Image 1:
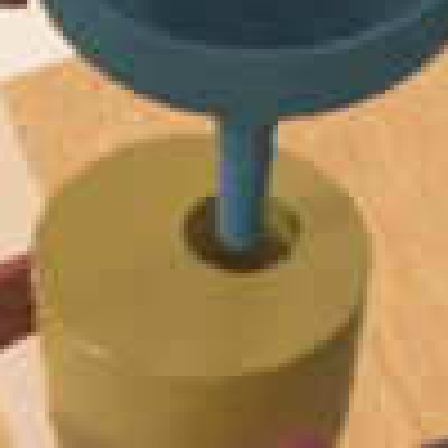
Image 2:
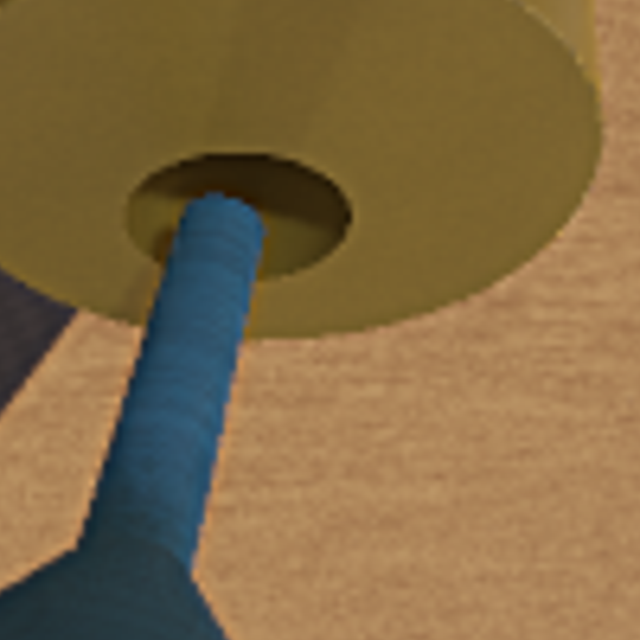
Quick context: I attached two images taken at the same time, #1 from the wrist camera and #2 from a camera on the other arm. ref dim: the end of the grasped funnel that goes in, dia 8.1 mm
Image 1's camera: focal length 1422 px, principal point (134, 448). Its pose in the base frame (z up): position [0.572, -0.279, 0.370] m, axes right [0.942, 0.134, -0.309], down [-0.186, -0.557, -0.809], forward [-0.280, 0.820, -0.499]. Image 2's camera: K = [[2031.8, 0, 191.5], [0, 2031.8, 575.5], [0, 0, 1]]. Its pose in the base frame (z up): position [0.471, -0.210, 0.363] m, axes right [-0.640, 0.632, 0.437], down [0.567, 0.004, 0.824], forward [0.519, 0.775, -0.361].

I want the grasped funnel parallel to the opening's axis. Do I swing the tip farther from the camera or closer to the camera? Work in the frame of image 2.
closer
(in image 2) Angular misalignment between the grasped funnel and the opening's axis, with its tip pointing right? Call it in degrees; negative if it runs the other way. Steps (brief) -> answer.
Tip at (222, 227)
30 mm back along its center line: (138, 544)
If it were straight, that would be at (218, 591)
The difference has a component of 78.3 px left
At about 14.66 px/mm, that's 78.3 / 14.66 = 5.3 mm
Its rear end leans asin(5.3 / 30) = 10° that way, so its tip points right
Answer: 10
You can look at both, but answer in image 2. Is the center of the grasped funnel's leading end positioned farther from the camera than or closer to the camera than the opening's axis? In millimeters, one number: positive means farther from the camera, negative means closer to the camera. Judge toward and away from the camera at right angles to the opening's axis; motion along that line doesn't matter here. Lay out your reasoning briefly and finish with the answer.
Image 2: tip at (222, 227), opening at (237, 220)
Image 1: tip at (240, 230), opening at (241, 230)
Let g be the gap along the axis, d the offset away from image 2's camera, and s the offset to the right in image 2
s ≈ -1.1 mm
In image 2 it looks 0.5 mm out along the axis: 0.83 g + 0.56 d = 0.5
In image 1 it looks -0.1 mm across the axis (right is positive): 0.69 d - 0.72 s = -0.1
Solving: g = 1.5 mm, d = -1.3 mm
Answer: -1.3
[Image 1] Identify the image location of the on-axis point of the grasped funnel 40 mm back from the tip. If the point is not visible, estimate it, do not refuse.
(250, 55)
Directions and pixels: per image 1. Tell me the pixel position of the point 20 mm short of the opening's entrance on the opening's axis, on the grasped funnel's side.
(247, 122)
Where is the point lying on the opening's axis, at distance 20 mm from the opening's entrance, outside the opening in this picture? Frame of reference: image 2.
(235, 452)
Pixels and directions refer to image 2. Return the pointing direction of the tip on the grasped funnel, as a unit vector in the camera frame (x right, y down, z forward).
[0.20, -0.81, 0.56]
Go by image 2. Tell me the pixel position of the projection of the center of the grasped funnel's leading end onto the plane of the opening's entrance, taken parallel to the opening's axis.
(222, 210)
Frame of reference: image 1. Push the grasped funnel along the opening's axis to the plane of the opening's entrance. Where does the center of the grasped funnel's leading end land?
(240, 238)
